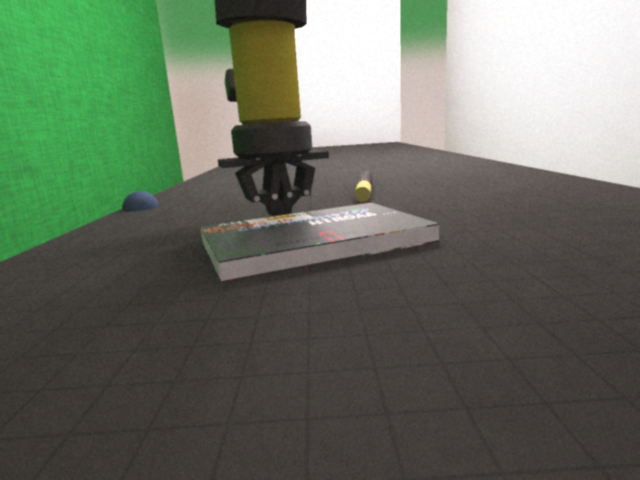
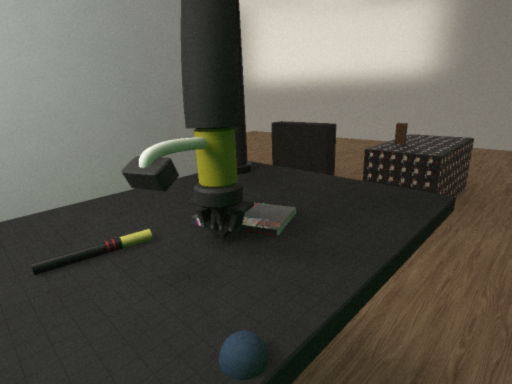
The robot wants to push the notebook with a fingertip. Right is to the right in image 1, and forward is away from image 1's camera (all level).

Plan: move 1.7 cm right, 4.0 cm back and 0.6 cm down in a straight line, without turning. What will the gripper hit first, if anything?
The notebook
